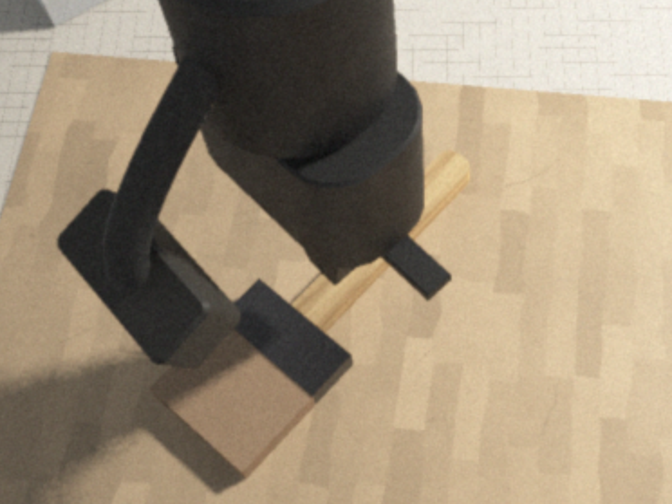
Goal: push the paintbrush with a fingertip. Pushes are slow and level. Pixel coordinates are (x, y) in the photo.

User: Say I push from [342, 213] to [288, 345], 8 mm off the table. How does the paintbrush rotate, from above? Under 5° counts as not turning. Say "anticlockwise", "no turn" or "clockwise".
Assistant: no turn
